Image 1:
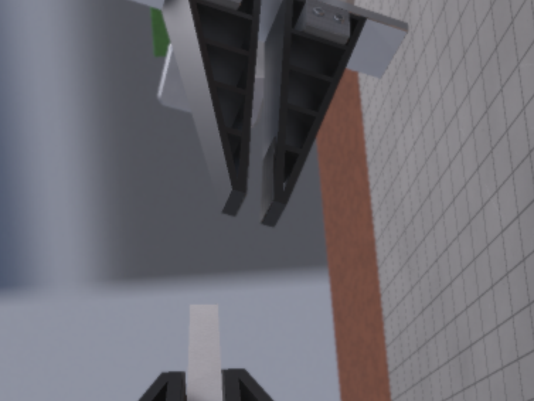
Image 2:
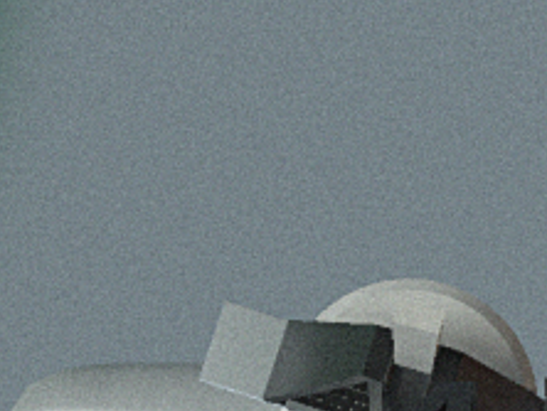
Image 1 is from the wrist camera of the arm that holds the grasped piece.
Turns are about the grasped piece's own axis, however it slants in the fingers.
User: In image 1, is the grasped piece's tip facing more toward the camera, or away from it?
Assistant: away
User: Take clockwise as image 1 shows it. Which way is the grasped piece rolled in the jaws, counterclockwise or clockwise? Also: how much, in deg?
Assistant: clockwise, 2 degrees
